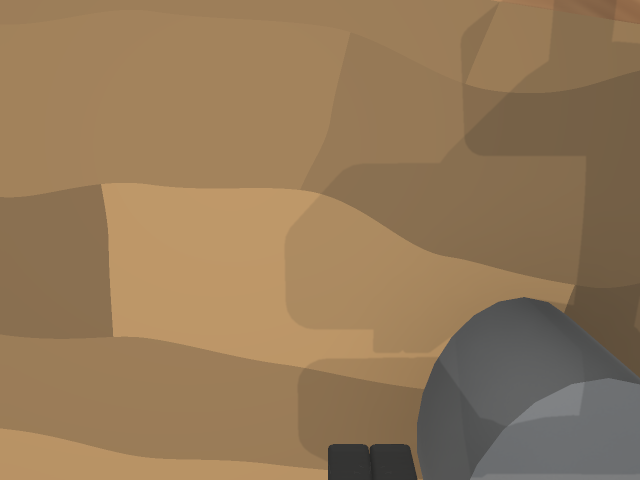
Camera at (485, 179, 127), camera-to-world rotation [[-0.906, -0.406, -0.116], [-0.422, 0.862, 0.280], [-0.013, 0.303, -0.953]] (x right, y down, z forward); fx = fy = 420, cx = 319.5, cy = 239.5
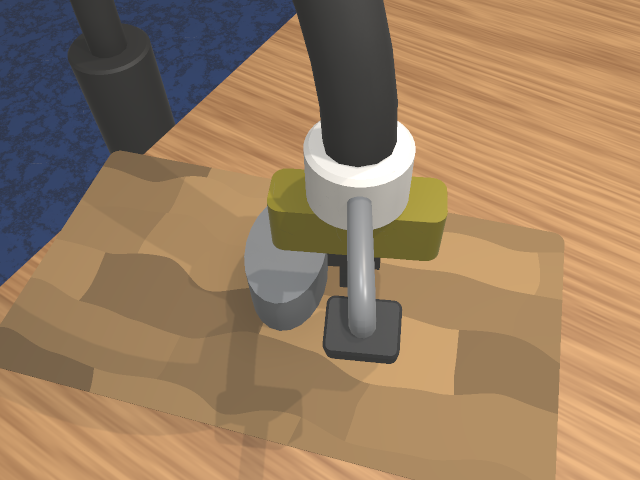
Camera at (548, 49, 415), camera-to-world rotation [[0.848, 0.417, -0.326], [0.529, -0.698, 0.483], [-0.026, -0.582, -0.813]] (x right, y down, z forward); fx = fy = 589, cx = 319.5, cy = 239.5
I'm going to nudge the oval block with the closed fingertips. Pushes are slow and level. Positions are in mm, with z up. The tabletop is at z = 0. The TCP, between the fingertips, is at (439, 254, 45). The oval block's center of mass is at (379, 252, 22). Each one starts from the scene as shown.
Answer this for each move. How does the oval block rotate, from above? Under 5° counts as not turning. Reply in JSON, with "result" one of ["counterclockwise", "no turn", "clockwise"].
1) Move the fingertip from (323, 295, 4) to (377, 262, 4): {"result": "clockwise"}
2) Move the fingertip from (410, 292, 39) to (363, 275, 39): {"result": "counterclockwise"}
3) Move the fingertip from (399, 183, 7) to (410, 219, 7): {"result": "counterclockwise"}
